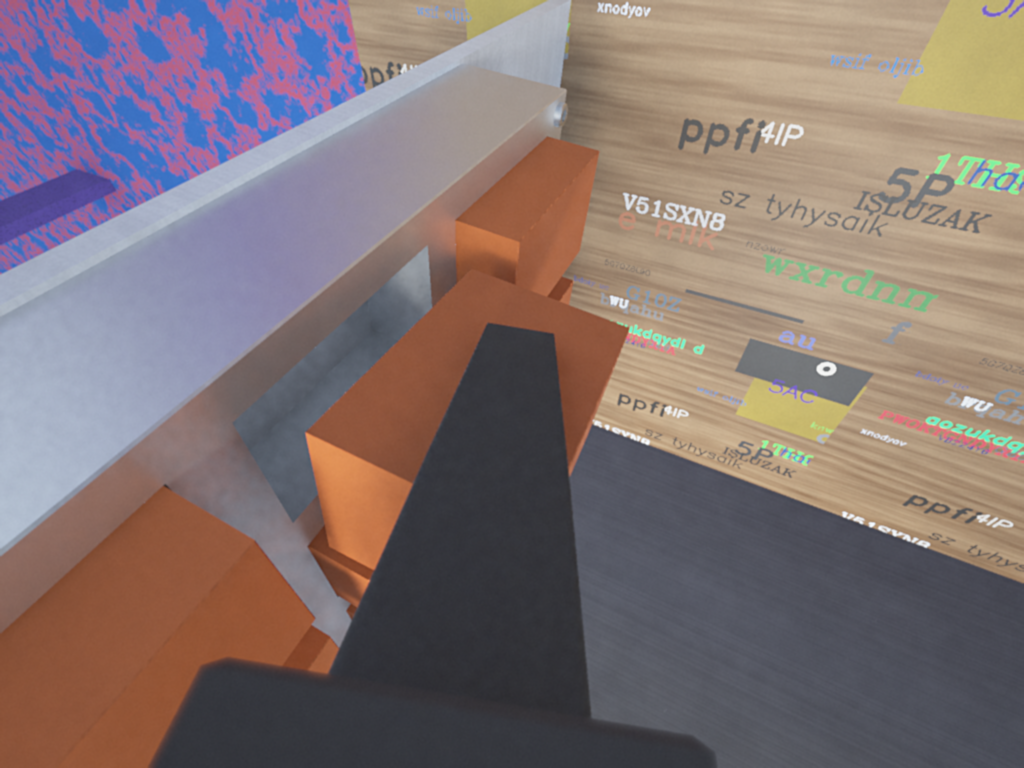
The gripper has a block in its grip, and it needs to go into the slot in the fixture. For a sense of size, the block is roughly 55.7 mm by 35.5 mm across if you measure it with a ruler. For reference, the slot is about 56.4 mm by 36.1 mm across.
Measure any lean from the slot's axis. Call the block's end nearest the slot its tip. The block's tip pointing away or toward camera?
toward
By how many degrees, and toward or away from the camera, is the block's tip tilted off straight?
3.3 degrees, toward the camera.
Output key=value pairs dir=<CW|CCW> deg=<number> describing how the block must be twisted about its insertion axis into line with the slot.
dir=CCW deg=6.6
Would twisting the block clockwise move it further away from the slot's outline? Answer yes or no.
Yes
